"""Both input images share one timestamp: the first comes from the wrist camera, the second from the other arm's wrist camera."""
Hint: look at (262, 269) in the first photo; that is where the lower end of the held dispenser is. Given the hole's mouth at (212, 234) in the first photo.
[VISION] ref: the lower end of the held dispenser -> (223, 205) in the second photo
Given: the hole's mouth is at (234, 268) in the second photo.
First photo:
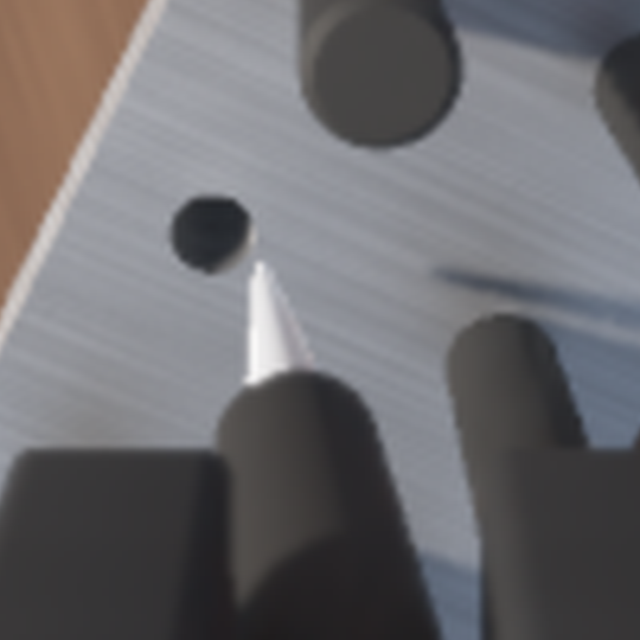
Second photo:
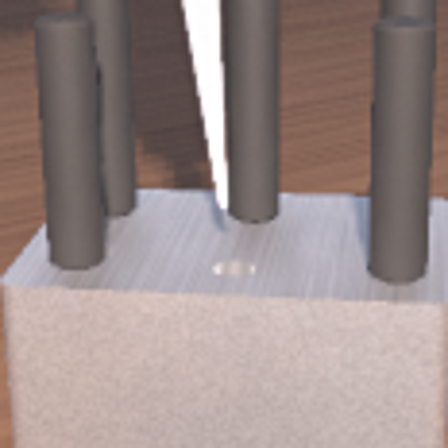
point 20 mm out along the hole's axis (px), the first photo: (203, 307)
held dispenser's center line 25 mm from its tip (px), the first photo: (278, 354)
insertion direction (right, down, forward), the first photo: [-0.04, -0.23, 0.97]
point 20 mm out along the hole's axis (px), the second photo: (233, 174)
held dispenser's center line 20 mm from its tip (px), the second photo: (212, 109)
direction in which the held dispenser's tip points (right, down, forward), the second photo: [0.11, 0.94, 0.32]
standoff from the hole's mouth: 11.9 mm
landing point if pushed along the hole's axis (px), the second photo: (223, 260)
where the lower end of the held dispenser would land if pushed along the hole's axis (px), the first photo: (264, 228)
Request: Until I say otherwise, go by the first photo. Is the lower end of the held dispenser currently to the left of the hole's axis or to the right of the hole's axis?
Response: right
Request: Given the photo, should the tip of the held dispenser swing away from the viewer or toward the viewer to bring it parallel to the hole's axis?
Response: toward
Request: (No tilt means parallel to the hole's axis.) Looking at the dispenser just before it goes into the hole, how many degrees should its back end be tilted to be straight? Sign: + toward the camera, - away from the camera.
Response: -4.5°
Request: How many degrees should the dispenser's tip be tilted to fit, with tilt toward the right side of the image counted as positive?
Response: 3.4°
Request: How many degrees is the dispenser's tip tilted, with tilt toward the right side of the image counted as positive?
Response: -3.4°
